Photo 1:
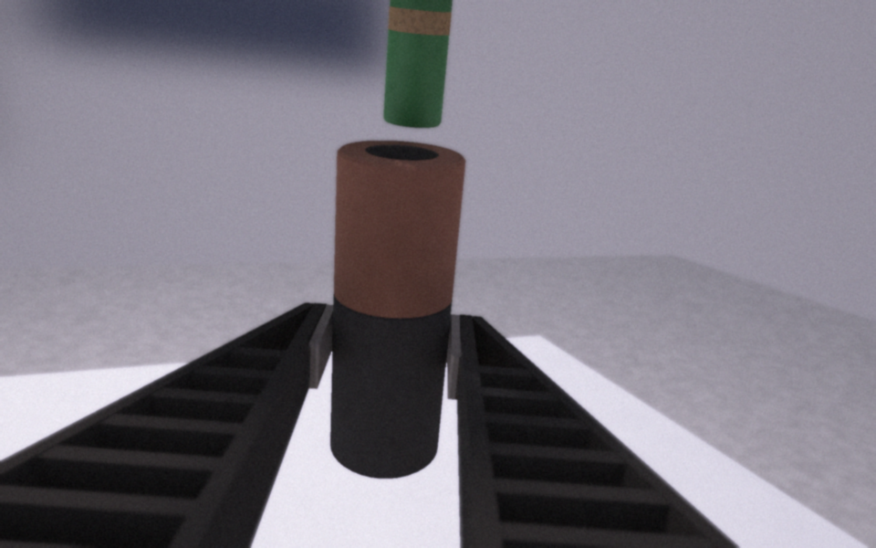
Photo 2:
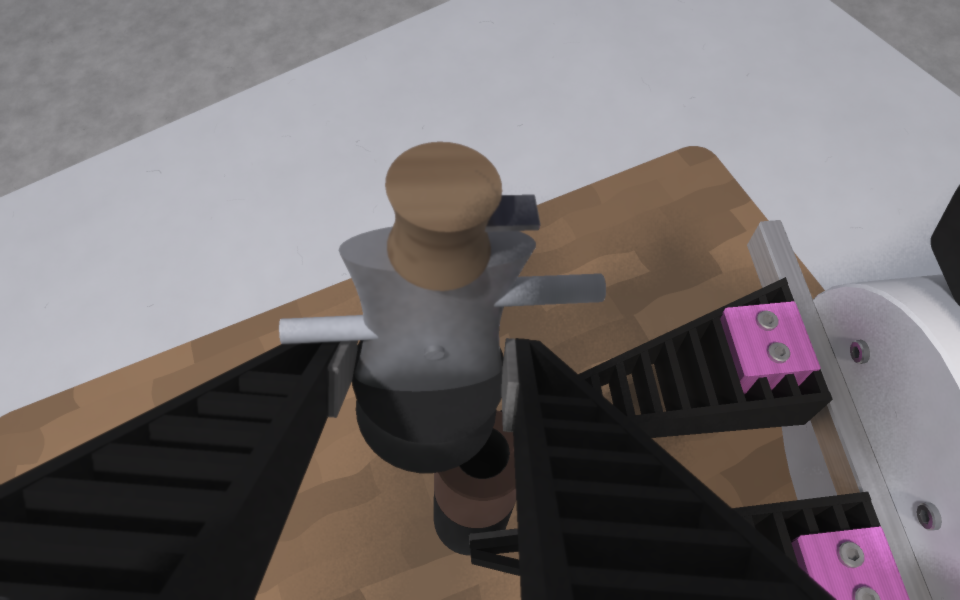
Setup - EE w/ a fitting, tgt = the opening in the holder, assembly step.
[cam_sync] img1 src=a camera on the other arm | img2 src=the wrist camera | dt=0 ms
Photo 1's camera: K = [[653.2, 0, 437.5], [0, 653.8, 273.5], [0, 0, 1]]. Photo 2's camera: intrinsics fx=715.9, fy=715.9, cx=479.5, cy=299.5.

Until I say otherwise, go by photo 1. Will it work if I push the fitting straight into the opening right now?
Not yet. Swing the fitting's tail end 2° away from the viewer, pivoting on its tip. Shift the fitting 1.1 mm to the left and 10.2 mm toward the viewer. Then push it straight in.
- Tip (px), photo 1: (412, 122)
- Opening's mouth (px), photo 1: (402, 152)
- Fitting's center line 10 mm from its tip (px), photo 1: (417, 49)
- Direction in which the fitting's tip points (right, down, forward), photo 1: [-0.09, 0.91, 0.41]
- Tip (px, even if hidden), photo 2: (423, 448)
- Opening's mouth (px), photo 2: (482, 451)
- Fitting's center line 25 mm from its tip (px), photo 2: (428, 387)
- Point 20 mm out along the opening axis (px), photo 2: (490, 408)
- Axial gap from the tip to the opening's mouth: 2.4 mm
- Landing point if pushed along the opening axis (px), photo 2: (423, 453)
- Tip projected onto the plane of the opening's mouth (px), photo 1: (411, 138)
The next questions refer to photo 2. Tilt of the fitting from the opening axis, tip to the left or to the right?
Left
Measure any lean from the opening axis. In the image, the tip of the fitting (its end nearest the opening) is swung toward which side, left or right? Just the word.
left
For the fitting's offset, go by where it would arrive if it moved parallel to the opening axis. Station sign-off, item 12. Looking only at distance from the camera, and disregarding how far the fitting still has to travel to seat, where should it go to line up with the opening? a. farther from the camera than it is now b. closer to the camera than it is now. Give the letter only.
a
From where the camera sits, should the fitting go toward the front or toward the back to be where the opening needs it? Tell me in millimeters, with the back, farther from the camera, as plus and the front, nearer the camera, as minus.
+1.0 mm
